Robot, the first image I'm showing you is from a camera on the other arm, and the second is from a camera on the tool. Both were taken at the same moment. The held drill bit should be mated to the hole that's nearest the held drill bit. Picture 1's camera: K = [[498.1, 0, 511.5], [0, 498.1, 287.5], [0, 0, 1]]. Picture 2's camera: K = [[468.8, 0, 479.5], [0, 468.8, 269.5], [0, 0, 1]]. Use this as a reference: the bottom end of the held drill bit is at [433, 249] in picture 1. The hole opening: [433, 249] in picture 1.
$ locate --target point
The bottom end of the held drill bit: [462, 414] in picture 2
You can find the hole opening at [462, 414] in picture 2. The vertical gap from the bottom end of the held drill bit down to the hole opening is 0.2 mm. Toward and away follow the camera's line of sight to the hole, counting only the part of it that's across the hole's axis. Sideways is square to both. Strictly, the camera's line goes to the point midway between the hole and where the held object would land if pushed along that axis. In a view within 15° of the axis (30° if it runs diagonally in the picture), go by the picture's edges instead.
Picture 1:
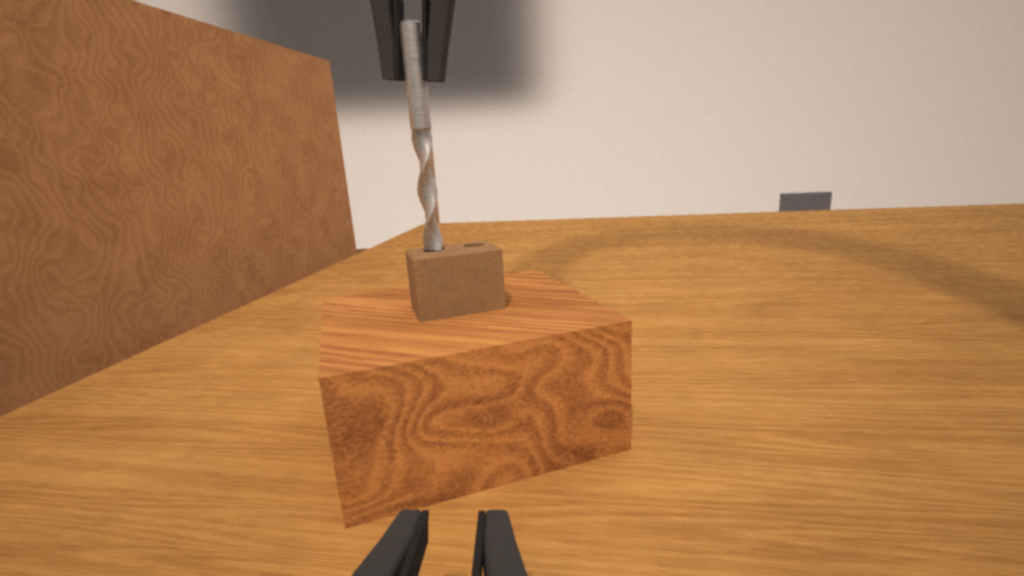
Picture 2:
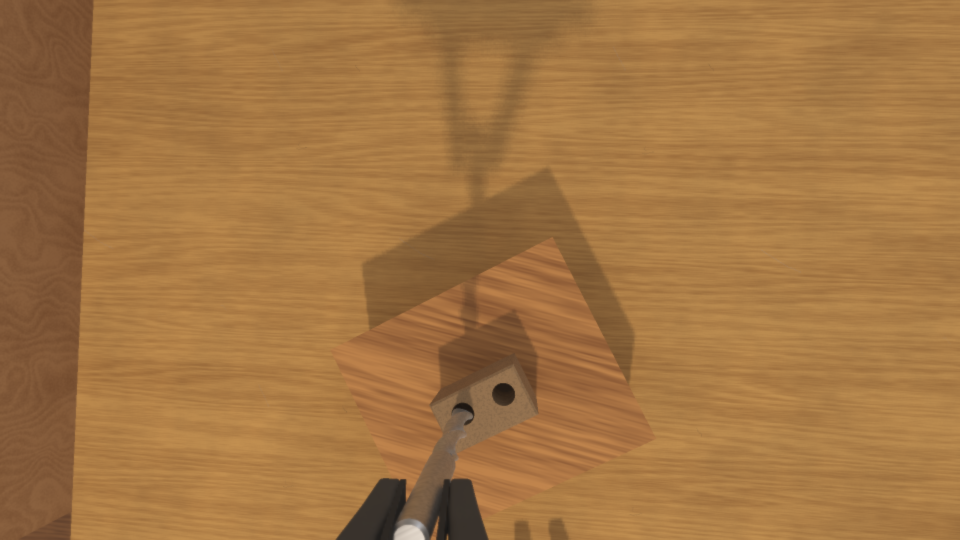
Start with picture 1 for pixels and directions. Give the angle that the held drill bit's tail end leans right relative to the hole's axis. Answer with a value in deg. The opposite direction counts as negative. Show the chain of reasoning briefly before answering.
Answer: Leading end at [433, 249]
50 mm back along its center line: [423, 155]
If it were straight, that would be at [423, 155]
The difference has a component of 0.2 px left
At about 1.94 px/mm, that's 0.2 / 1.94 = 0.1 mm
Its tail end leans asin(0.1 / 50) = 0° that way
Final answer: 0

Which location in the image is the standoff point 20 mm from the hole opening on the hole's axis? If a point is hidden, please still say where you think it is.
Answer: [429, 213]

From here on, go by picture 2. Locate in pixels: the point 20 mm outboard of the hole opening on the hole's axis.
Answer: [457, 426]

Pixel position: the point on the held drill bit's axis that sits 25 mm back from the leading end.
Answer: [455, 430]

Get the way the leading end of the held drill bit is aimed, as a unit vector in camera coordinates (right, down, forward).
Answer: [0.09, 0.01, 1.00]

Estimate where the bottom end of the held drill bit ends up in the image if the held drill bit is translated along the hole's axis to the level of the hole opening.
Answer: [462, 414]

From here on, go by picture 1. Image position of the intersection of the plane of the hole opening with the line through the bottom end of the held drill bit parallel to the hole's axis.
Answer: [433, 249]
